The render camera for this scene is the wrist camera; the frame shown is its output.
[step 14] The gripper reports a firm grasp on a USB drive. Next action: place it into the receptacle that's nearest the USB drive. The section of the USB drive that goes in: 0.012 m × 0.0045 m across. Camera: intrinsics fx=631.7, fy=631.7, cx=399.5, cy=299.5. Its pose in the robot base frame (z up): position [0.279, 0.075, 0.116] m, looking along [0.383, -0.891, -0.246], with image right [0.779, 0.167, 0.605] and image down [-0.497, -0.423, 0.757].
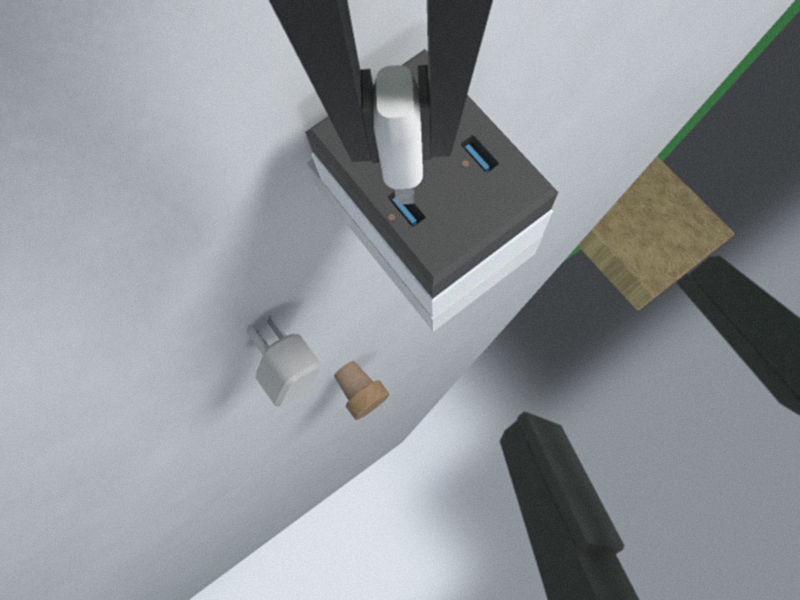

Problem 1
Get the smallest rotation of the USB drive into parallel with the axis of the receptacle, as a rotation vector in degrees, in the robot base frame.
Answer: [0, 0, 0]
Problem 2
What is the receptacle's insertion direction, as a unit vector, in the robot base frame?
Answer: [0.28, -0.96, 0.00]
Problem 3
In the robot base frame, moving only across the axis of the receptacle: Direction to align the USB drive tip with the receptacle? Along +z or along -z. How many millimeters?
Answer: -z, 3.6 mm
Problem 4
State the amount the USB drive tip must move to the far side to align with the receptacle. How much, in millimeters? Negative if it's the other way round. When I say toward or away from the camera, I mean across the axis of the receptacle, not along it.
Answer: 4.0
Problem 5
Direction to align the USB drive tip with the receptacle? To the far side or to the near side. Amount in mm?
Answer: far side, 4.0 mm
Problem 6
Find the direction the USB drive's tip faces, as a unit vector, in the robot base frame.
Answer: [0.28, -0.96, 0.00]
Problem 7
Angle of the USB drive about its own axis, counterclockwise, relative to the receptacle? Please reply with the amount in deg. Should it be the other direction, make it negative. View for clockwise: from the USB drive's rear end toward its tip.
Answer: -35
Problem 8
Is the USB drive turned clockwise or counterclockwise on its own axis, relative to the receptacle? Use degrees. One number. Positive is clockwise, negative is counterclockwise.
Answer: 35
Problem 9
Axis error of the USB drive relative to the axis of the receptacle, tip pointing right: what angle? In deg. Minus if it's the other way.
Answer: 0
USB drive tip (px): (404, 182)
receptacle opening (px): (406, 207)
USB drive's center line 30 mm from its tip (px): (397, 118)
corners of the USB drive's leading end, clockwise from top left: (394, 162), (412, 161), (414, 203), (396, 204)
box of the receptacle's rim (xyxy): [386, 186, 426, 227]
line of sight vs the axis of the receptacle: 24°
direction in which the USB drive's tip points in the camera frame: [0.06, 0.27, 0.96]
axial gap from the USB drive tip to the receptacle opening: 24.2 mm
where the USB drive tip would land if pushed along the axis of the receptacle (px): (408, 219)
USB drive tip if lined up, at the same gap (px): (402, 168)
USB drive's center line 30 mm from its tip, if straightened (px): (397, 118)
